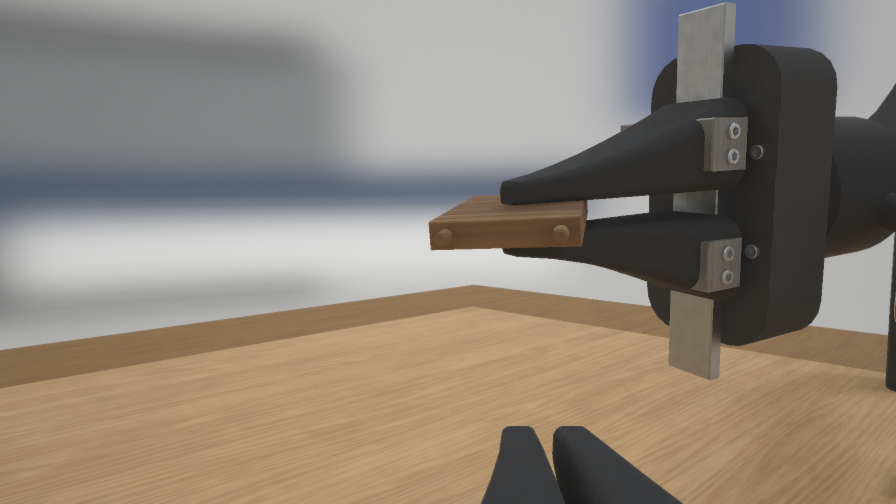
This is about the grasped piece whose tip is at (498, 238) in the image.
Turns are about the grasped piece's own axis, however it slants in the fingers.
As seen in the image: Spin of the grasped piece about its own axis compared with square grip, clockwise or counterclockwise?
counterclockwise
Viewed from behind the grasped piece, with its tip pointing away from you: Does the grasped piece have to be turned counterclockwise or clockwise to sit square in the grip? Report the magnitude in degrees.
2° counterclockwise
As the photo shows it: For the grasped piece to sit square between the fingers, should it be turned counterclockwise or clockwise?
clockwise
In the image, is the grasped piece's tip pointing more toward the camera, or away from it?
toward
